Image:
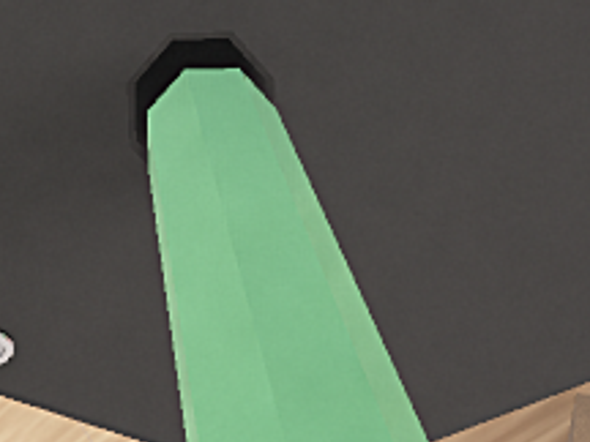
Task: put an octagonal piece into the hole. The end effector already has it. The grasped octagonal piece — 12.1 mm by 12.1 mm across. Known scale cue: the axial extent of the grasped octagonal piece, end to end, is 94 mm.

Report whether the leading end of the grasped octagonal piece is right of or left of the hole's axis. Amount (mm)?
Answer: 0 mm

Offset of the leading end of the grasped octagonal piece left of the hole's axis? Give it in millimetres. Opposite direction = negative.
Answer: 0

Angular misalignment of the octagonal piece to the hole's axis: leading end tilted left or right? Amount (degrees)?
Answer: 0°

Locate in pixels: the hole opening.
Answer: (201, 113)

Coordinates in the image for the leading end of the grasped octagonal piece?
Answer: (211, 138)

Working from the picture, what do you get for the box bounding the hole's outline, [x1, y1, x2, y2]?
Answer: [135, 40, 266, 180]

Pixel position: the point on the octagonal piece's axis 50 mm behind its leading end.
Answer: (280, 380)

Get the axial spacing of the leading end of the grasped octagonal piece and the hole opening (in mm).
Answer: 8 mm

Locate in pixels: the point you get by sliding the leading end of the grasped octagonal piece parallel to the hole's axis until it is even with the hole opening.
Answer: (204, 113)
